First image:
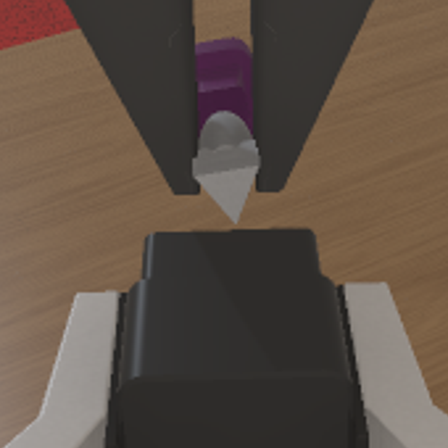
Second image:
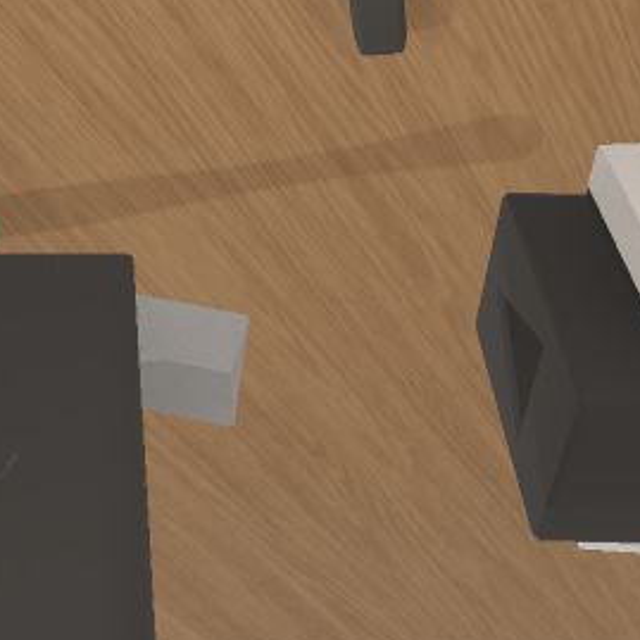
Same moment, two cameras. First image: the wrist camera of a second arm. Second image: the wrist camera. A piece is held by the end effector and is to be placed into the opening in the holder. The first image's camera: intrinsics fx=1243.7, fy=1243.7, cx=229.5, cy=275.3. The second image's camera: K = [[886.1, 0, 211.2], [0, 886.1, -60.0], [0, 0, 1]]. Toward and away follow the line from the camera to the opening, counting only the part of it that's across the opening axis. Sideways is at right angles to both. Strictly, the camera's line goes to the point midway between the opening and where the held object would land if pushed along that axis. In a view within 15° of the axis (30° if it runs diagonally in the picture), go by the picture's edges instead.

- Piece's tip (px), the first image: (229, 188)
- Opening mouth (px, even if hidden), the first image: (232, 307)
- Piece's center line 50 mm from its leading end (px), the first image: (223, 110)
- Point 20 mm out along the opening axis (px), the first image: (229, 228)
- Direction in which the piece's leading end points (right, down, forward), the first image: [0.02, 0.36, -0.93]
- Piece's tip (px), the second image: (238, 371)
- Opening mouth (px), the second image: (517, 356)
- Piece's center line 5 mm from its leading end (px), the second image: (187, 361)
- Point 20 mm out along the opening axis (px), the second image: (312, 351)
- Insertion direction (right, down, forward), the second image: [1.00, 0.01, -0.02]
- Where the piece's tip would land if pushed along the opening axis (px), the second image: (525, 377)
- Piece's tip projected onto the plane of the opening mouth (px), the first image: (233, 291)
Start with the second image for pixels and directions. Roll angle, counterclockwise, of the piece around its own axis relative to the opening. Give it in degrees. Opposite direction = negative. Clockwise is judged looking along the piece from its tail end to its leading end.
-8
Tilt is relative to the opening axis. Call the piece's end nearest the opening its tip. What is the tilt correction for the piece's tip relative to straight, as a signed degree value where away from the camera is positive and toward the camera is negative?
+8°
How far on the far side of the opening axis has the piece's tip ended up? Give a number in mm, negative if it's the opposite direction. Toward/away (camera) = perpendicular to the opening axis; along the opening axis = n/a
-2
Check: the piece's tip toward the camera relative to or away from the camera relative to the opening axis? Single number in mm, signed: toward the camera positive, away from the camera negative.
+2
